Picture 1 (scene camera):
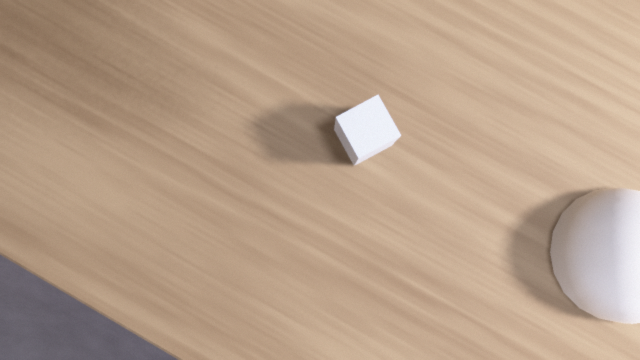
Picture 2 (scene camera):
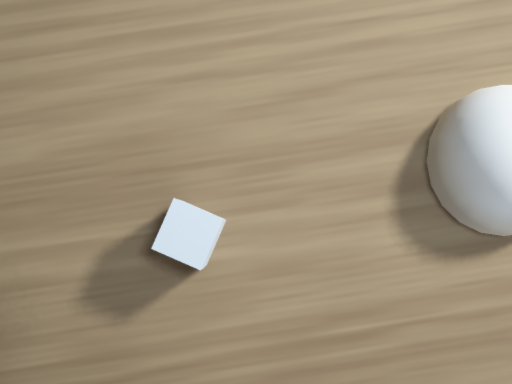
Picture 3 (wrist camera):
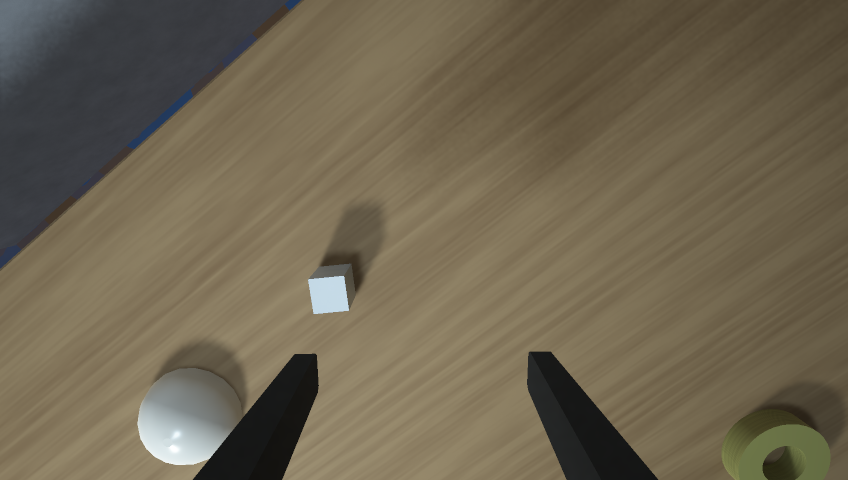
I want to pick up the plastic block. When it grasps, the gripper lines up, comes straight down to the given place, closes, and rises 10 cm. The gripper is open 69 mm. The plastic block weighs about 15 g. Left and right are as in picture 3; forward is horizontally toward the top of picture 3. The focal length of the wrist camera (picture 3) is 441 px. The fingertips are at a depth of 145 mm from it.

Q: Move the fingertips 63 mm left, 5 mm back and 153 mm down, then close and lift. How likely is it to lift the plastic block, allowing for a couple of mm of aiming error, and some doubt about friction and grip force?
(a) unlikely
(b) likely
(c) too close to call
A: c

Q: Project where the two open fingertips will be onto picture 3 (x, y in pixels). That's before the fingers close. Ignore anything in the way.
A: [276, 265] and [379, 264]

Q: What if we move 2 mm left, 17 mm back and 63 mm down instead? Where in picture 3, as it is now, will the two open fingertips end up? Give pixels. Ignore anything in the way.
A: [346, 337] and [491, 336]

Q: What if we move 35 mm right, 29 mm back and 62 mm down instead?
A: [424, 361] and [567, 360]
